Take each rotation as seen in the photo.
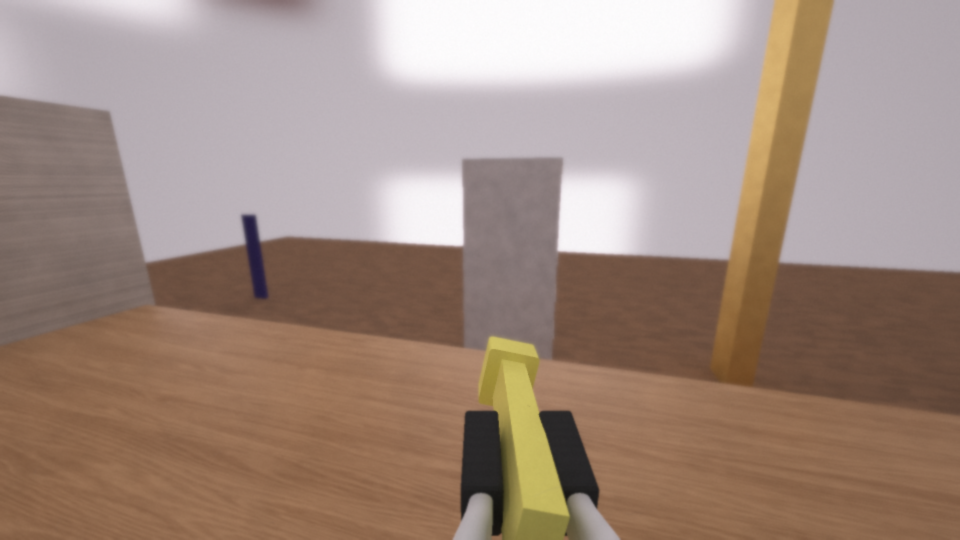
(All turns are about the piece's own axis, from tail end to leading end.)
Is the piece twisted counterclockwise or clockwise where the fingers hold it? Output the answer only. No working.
Clockwise
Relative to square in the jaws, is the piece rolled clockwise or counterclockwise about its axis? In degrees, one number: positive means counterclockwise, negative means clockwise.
-12
